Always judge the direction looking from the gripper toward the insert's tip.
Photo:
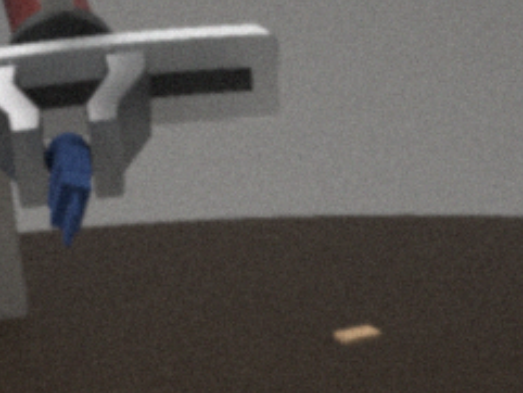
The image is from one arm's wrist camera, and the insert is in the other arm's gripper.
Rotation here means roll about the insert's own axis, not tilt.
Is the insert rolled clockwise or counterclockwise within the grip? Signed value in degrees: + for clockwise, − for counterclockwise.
-22
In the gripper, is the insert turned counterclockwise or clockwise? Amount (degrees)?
Counterclockwise, 22°
